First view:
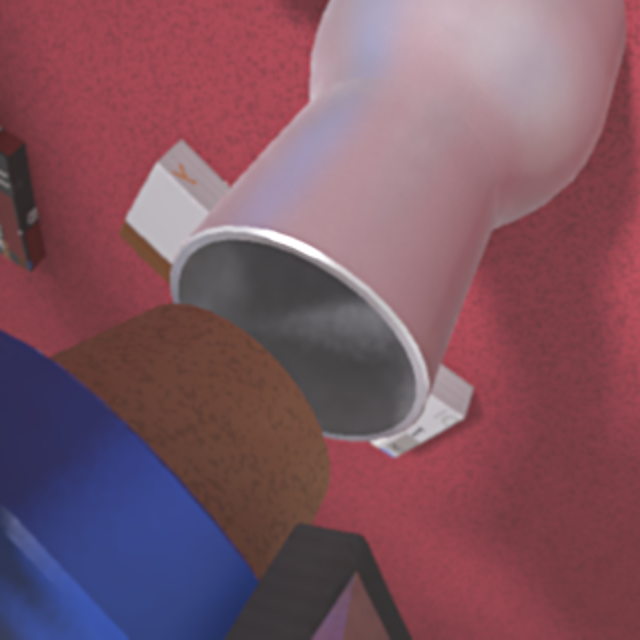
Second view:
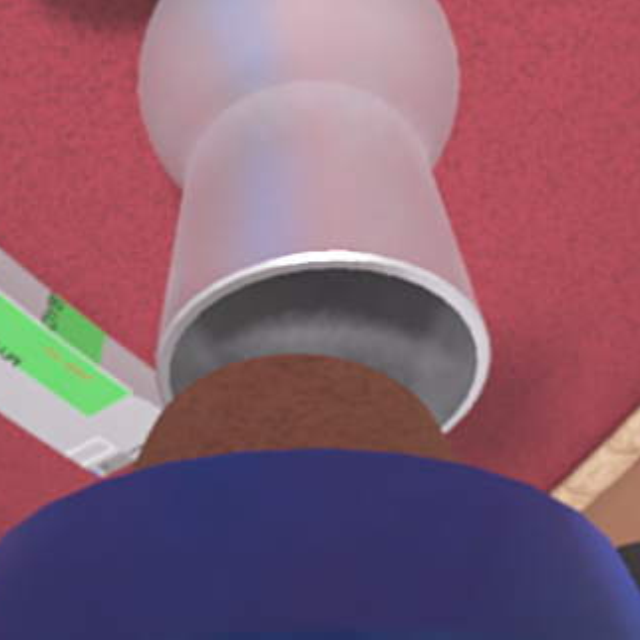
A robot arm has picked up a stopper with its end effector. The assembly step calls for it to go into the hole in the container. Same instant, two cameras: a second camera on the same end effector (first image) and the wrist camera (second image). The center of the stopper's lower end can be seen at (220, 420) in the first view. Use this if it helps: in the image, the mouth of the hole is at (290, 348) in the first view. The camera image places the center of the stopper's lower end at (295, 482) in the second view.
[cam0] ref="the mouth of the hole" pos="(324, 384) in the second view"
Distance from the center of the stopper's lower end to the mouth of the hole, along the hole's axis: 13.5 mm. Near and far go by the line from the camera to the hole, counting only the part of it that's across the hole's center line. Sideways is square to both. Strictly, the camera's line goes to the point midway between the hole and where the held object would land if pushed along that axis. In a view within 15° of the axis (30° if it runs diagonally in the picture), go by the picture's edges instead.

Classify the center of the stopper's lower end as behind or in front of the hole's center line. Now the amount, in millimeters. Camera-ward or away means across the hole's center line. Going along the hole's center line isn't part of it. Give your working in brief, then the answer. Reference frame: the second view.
The second view: leading end at (295, 482), hole at (324, 384)
The first view: leading end at (220, 420), hole at (290, 348)
Let g be the gap along the axis, d the offset away from the second view's camera, and s the offset to the right in the second view
s ≈ -3.6 mm
In the second view it looks 9.5 mm out along the axis: 0.75 g + 0.66 d + 0.02 s = 9.5
In the first view it looks -3.2 mm across the axis (right is positive): 0.69 d + 0.72 s = -3.2
Solving: g = 13.5 mm, d = -0.9 mm
So: 0.9 mm in front
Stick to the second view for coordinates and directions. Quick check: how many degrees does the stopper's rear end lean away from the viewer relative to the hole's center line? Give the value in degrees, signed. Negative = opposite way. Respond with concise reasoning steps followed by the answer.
If it were straight, the stopper would be seen about 56° from end-on
It's seen about 40° from end-on
Its rear end leans 56 - 40 = 16° toward the viewer, so its leading end points away from the viewer
So: -16
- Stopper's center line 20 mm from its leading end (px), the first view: (119, 522)
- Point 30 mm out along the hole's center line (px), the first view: (189, 547)
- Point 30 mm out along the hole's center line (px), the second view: (345, 638)
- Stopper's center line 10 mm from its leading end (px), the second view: (297, 553)
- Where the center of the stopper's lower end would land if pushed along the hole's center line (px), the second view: (291, 381)
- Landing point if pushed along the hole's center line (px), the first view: (265, 341)
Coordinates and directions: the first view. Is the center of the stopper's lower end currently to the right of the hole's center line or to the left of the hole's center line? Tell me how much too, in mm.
3.2 mm left
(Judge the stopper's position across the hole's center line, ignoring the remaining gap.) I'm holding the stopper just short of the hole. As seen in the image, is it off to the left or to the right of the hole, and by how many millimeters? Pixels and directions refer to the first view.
To the left, 3.2 mm
